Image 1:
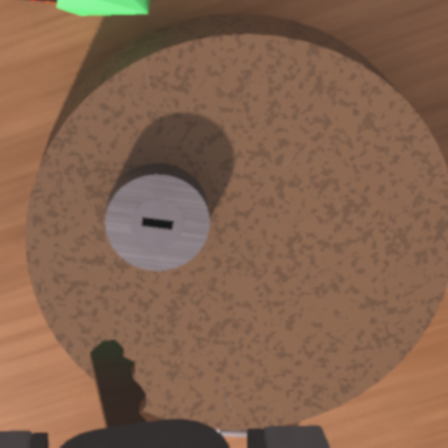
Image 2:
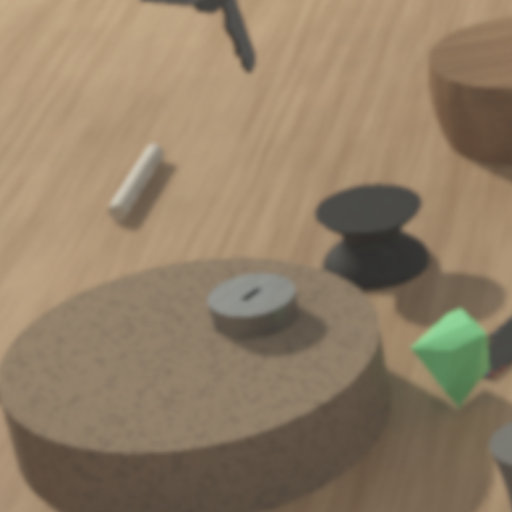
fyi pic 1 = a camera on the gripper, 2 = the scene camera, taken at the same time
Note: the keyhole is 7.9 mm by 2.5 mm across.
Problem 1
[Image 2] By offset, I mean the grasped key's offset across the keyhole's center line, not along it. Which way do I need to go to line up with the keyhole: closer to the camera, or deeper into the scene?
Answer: Closer to the camera.

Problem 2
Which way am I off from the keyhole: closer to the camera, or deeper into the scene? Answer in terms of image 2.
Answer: Deeper into the scene.

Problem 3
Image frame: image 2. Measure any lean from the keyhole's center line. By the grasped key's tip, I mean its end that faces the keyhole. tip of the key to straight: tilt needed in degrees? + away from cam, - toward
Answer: -8°

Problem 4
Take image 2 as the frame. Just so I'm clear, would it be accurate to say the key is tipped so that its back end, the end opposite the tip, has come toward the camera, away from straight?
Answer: Yes

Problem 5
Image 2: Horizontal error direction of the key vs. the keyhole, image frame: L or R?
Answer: R

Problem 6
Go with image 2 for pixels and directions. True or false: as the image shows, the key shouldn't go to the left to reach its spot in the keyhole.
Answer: False

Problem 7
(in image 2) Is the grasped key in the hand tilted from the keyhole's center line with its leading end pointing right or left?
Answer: Right

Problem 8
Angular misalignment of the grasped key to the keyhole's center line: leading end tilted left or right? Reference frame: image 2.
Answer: Right

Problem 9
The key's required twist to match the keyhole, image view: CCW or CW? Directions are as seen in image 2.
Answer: CW

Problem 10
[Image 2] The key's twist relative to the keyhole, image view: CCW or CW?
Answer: CCW

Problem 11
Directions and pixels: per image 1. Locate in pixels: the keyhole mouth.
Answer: [157, 223]

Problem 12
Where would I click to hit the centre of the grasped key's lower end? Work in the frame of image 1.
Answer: [108, 345]

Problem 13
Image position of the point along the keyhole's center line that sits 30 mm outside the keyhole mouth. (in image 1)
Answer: [157, 279]

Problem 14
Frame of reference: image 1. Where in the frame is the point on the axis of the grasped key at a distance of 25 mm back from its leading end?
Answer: [133, 436]

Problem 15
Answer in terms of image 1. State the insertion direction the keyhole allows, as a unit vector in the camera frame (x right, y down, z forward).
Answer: [0.00, -0.28, 0.96]

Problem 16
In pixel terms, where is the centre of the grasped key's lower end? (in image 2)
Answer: [250, 70]

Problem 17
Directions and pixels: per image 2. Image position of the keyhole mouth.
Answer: [251, 294]

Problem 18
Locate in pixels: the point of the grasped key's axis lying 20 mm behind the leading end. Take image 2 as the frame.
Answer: [229, 10]

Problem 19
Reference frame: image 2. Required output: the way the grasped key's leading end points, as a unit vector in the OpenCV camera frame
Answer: [0.16, 0.70, 0.69]

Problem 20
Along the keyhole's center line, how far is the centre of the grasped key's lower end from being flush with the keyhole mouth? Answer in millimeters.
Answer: 70.1 mm

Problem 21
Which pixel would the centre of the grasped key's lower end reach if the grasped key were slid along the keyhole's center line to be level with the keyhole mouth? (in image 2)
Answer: [288, 284]

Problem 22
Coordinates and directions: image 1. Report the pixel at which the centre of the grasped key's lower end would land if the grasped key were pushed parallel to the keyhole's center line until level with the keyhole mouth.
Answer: [121, 194]

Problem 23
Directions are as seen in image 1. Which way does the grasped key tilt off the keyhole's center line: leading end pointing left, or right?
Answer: Left
